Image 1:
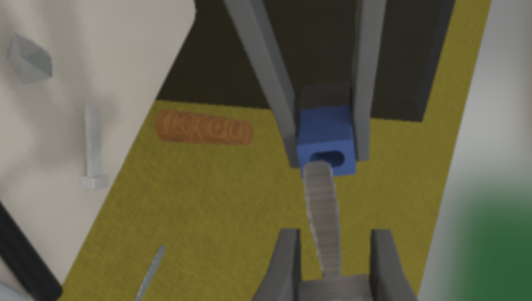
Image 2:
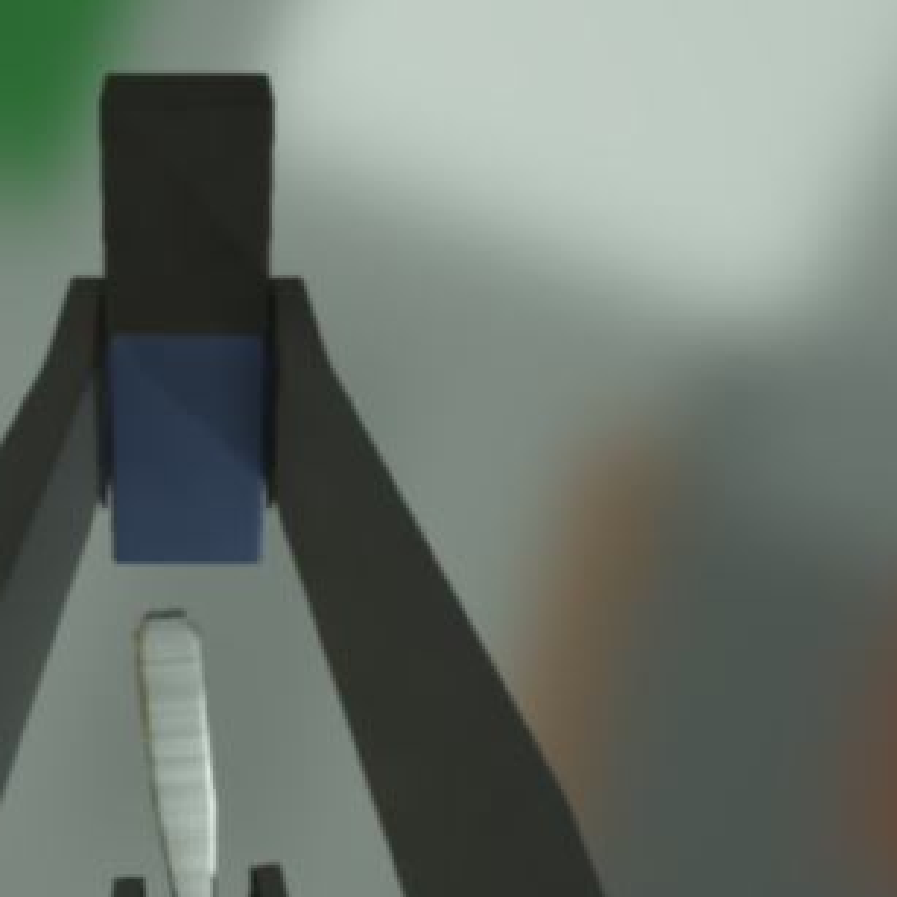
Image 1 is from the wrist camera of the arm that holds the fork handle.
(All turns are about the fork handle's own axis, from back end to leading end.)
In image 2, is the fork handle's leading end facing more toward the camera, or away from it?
Toward
